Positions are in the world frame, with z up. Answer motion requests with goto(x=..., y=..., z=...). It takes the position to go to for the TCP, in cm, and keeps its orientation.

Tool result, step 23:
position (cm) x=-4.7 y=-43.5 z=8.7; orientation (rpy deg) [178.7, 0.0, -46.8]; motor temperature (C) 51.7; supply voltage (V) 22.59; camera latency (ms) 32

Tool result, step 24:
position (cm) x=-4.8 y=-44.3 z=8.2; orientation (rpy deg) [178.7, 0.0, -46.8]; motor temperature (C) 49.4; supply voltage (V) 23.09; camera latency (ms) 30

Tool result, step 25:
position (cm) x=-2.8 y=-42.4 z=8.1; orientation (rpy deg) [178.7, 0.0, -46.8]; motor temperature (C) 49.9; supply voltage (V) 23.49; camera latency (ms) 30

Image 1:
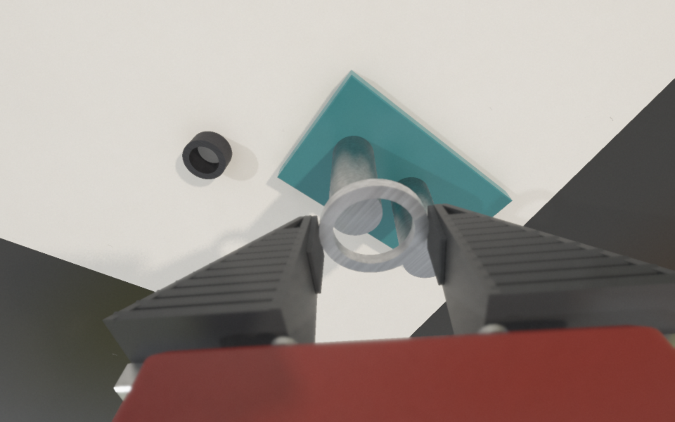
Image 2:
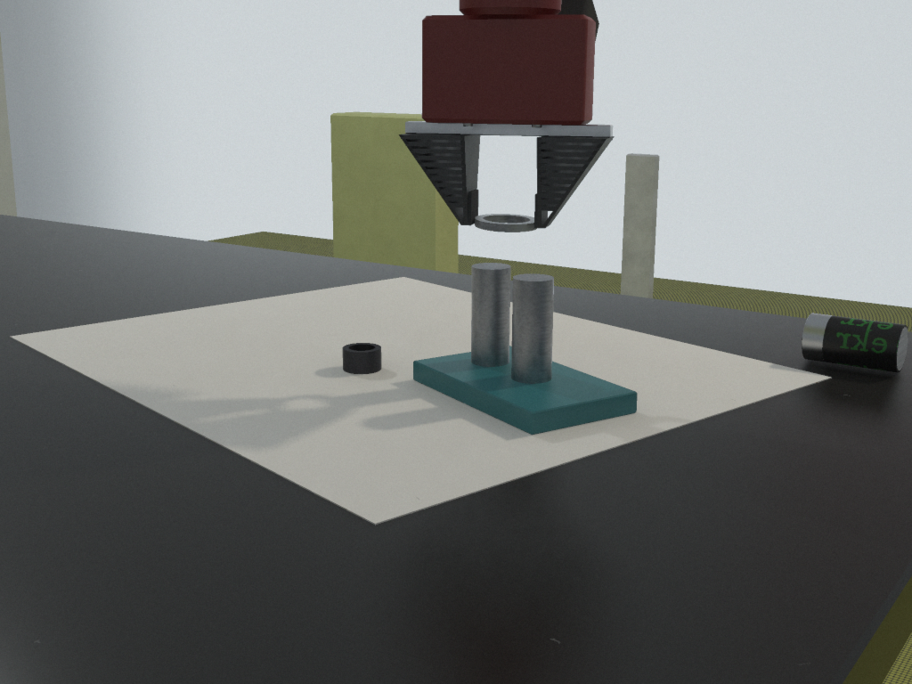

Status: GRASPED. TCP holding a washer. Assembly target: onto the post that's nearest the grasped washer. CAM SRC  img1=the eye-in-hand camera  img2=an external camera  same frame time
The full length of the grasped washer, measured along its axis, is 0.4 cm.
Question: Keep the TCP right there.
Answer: goto(x=-2.8, y=-42.4, z=8.1)
